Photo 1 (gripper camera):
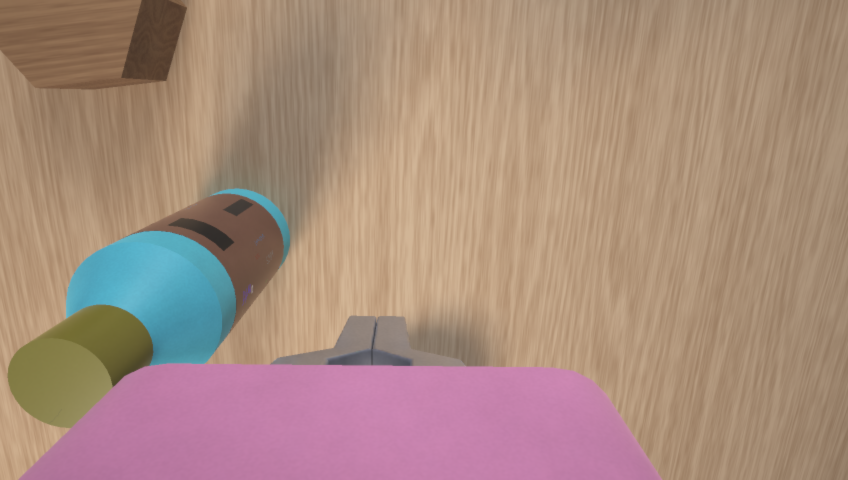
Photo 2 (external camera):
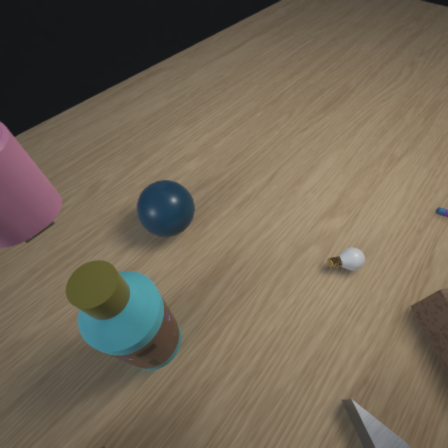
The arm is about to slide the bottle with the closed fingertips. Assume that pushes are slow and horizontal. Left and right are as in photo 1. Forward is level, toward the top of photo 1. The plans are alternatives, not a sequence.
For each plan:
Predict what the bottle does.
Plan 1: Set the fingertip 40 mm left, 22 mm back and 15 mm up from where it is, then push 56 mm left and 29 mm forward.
It starts to tip over.
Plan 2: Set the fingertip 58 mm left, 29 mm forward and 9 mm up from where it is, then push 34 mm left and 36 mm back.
It starts to tip over.
